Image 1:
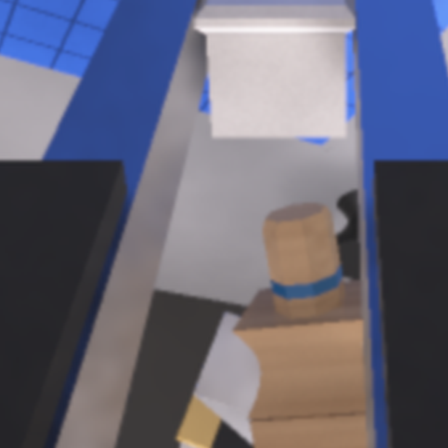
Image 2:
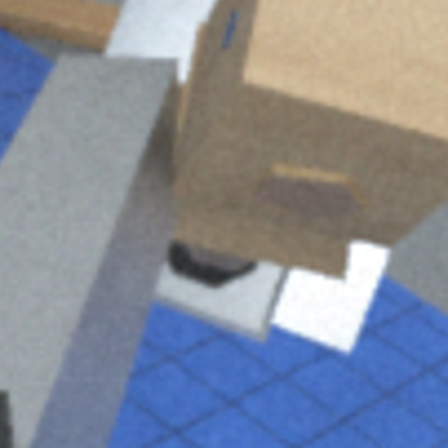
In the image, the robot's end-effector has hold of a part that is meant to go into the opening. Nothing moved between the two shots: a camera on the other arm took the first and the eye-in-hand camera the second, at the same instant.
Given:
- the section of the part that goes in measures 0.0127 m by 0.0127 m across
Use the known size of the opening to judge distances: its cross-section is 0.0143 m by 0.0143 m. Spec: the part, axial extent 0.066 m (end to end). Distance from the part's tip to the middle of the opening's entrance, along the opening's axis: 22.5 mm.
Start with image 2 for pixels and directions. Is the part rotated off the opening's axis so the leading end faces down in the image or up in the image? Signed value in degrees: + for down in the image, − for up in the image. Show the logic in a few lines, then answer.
Leading end at [221, 225]
50 mm back along its center line: [338, 79]
If it were straight, that would be at [204, 190]
The difference has a component of 116.5 px up in the image
At about 9.98 px/mm, that's 116.5 / 9.98 = 11.7 mm
Its rear end leans asin(11.7 / 50) = 14° that way, so its leading end points down in the image
=> 14
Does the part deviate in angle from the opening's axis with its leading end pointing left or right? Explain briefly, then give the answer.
Leading end at [221, 225]
50 mm back along its center line: [338, 79]
If it were straight, that would be at [204, 190]
The difference has a component of 133.0 px right
At about 10.12 px/mm, that's 133.0 / 10.12 = 13.1 mm
Its rear end leans asin(13.1 / 50) = 15° that way, so its leading end points left
=> left
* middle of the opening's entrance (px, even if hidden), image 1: [282, 106]
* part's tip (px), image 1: [295, 211]
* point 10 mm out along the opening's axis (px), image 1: [283, 154]
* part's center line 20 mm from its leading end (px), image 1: [312, 313]
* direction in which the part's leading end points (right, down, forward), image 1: [-0.16, -0.98, -0.06]
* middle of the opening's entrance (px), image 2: [213, 231]
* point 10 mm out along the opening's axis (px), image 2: [210, 226]
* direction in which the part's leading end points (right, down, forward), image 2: [-0.36, 0.33, 0.87]
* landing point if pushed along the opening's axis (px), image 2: [226, 235]
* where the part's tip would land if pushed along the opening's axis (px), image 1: [293, 106]
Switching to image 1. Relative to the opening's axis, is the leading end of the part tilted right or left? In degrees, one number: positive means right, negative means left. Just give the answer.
-8
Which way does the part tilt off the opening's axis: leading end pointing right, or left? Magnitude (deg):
8 degrees left
